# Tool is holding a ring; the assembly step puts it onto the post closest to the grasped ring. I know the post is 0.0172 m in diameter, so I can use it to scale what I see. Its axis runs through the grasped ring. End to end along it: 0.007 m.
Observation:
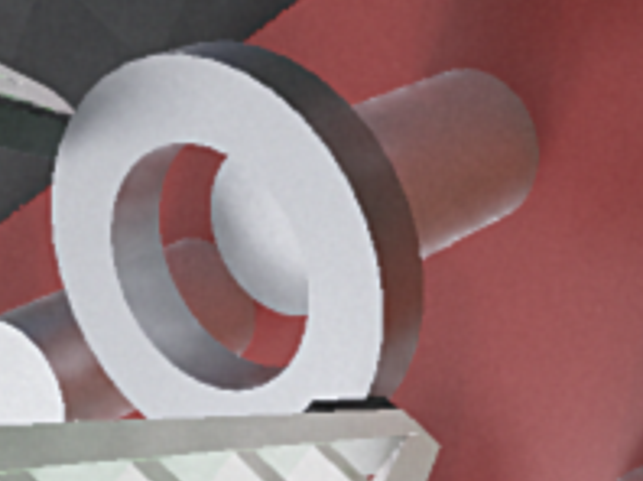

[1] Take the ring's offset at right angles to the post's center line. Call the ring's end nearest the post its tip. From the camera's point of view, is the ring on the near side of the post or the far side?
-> The far side.
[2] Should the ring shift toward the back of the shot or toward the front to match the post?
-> Toward the front
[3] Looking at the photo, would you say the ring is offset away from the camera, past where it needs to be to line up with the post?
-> Yes
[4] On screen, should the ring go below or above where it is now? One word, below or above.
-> above
